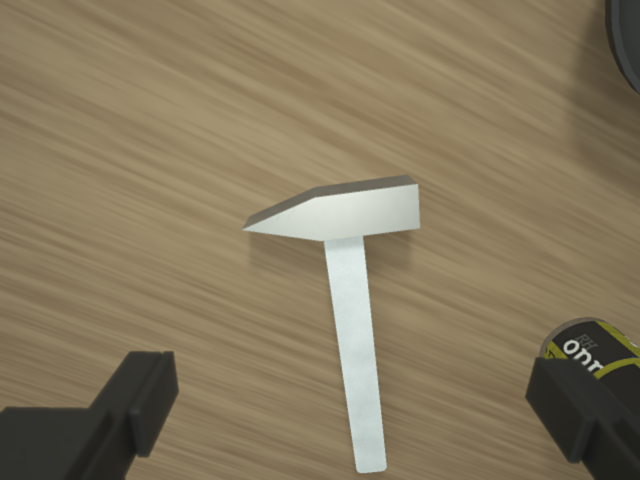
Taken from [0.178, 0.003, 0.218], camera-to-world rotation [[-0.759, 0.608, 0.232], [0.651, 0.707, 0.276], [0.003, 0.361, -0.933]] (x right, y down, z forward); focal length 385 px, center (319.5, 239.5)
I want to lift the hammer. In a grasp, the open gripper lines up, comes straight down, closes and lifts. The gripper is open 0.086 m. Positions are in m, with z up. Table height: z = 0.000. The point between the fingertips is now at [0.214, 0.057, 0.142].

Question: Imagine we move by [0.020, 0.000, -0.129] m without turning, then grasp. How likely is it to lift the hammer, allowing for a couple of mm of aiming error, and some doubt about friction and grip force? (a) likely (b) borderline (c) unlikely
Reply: b

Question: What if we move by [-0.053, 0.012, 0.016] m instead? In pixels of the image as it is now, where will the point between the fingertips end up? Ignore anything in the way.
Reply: [627, 319]

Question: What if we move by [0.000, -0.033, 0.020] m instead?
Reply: [241, 336]

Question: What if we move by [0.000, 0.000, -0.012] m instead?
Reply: [350, 343]

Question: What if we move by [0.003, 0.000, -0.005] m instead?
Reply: [342, 368]
